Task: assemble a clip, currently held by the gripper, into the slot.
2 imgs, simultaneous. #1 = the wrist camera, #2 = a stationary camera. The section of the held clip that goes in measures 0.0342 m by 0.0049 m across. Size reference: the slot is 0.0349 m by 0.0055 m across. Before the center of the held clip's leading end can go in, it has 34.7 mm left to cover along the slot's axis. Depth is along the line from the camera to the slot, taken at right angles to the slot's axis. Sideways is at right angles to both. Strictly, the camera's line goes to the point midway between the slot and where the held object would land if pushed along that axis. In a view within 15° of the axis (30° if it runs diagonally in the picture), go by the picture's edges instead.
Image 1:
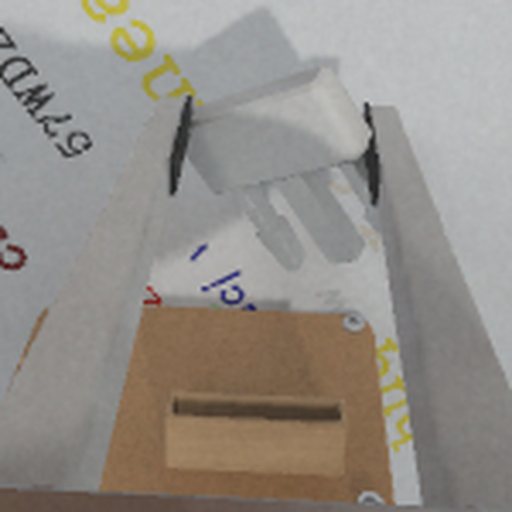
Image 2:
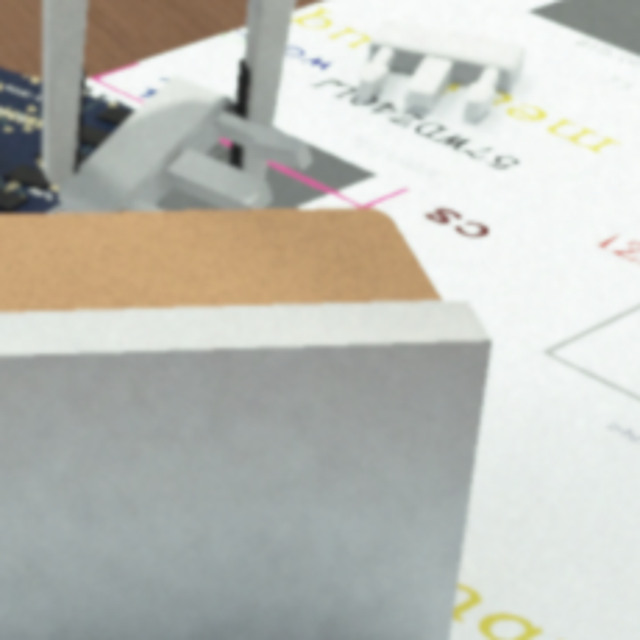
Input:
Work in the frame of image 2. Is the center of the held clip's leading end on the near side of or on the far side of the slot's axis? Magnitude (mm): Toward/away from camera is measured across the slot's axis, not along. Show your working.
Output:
Image 2: leading end at (261, 201), slot at (218, 255)
Image 1: leading end at (349, 255), slot at (256, 408)
Let g be the gap along the axis, d the offset away from image 2's camera, and s the offset to the right in image 2
s ≈ 11.8 mm
In image 2 it looks 5.9 mm out along the axis: 0.51 g - 0.86 d + 0.02 s = 5.9
In image 1 it looks 28.5 mm out along the axis: 0.69 g + 0.63 d - 0.36 s = 28.5
Solving: g = 34.7 mm, d = 14.0 mm
Answer: 14.0 mm to the far side
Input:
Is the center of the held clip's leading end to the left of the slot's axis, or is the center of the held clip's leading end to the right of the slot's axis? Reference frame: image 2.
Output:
Right
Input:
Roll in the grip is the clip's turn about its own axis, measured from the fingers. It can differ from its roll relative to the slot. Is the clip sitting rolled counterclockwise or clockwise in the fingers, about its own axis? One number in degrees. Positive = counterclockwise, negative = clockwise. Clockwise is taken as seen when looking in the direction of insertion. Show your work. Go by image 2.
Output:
Across its leading end, its midline runs from (211, 252) to (309, 152)
Square in the fingers, that would run from (207, 220) to (312, 183)
So it's rolled about 29° clockwise
Answer: -29
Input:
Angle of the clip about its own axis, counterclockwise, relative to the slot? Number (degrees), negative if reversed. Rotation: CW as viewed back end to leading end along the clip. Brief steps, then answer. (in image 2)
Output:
Across its leading end, its midline runs from (211, 252) to (309, 152)
Matched to the slot, that would run from (207, 221) to (312, 182)
So it's rolled about 28° clockwise
Answer: -28
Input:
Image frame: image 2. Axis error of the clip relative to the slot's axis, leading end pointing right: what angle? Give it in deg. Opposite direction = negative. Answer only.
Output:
31
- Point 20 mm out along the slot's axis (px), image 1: (259, 332)
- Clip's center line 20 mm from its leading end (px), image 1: (297, 178)
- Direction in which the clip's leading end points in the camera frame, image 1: [0.52, 0.80, 0.29]
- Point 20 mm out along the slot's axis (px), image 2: (195, 207)
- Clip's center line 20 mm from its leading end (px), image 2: (187, 170)
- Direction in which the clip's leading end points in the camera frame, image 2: [0.70, 0.30, -0.65]
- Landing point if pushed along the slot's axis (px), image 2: (304, 284)
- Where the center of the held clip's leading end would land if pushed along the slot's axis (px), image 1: (337, 388)
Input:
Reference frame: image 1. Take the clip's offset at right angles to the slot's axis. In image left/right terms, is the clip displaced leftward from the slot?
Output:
No
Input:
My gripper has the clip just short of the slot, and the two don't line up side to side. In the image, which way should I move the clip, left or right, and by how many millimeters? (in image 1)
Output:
Left, 16.7 mm
